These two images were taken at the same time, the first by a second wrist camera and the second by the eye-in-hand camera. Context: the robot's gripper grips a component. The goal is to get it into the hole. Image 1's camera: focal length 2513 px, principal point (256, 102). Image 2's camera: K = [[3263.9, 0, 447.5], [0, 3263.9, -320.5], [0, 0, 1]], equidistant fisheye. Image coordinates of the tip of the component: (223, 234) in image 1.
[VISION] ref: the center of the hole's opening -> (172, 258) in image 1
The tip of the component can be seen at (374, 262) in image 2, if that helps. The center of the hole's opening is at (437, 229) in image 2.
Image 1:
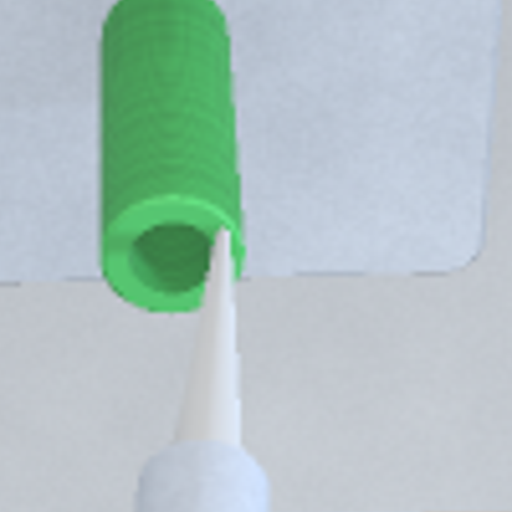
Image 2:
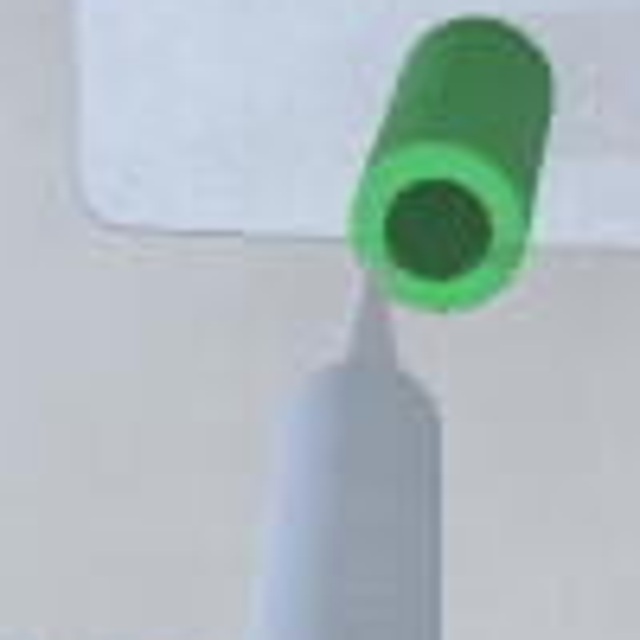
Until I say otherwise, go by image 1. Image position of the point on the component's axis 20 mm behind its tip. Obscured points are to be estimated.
(210, 395)
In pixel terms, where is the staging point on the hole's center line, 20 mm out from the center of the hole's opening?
(177, 421)
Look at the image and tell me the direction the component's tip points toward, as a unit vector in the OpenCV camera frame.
[0.03, -0.54, 0.84]
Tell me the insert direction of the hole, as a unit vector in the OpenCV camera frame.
[-0.05, -0.54, 0.84]
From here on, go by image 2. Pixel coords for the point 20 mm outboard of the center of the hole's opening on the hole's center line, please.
(408, 333)
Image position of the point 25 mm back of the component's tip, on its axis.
(363, 401)
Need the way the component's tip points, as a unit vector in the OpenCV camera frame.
[0.00, -0.15, 0.99]
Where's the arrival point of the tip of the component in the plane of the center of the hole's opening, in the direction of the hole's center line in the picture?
(374, 262)
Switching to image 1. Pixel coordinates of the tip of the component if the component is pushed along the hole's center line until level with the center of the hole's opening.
(223, 233)
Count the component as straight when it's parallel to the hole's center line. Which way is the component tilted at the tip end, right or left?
Right
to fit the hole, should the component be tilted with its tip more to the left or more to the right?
left
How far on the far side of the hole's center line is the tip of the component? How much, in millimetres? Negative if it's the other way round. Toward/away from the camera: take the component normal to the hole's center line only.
-2
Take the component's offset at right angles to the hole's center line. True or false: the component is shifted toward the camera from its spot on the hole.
True
